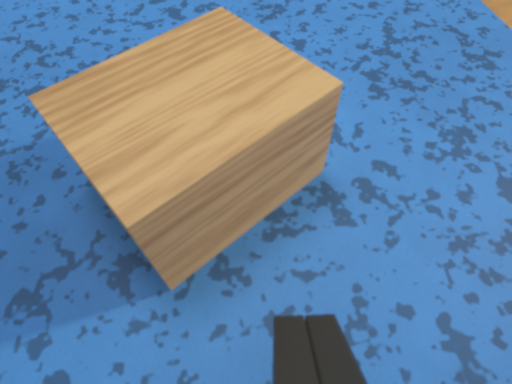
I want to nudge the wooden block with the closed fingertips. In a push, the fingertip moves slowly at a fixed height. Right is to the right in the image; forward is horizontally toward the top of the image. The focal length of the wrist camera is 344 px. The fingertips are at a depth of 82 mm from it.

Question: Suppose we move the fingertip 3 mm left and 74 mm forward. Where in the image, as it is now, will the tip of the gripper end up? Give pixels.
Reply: (279, 123)

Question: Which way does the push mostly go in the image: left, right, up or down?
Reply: up

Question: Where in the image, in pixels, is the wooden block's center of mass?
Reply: (197, 139)

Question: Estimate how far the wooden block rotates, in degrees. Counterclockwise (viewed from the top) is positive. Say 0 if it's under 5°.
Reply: 23

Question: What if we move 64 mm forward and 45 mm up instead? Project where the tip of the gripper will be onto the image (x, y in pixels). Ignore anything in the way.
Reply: (300, 15)

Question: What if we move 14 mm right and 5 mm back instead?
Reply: (365, 369)

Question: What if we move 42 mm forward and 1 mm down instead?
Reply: (293, 200)
